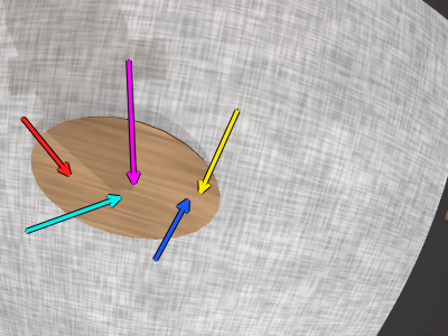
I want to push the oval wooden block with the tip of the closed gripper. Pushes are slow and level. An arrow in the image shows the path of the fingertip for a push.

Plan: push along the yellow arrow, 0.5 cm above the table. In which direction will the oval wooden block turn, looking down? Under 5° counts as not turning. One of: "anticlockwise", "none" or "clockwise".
clockwise
